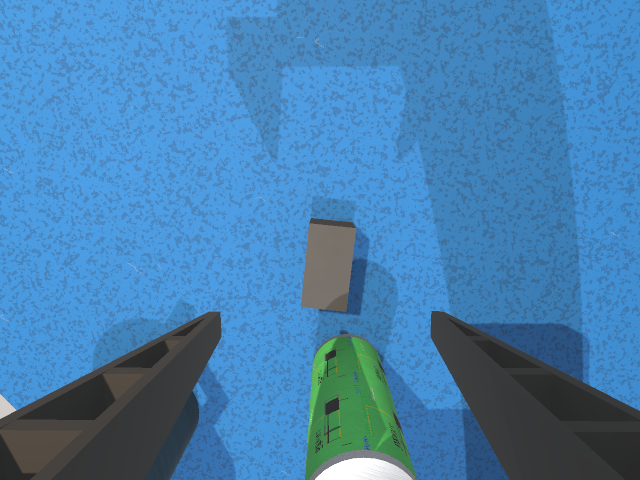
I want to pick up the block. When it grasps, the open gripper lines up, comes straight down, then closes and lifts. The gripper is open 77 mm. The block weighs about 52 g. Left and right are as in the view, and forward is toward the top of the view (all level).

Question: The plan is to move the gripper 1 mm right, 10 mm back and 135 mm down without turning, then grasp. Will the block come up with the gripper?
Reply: Yes.
